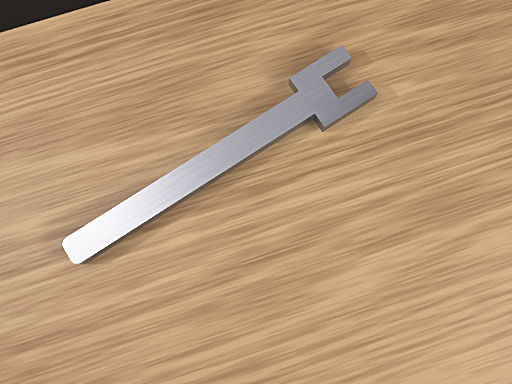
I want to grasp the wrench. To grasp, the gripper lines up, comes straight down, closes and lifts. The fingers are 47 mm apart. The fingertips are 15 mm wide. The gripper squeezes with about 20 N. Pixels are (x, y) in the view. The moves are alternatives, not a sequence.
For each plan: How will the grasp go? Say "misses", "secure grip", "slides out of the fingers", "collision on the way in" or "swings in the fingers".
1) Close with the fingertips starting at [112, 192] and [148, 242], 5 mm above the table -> swings in the fingers
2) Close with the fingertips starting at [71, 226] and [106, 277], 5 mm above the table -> swings in the fingers
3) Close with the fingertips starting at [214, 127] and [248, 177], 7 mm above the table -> secure grip
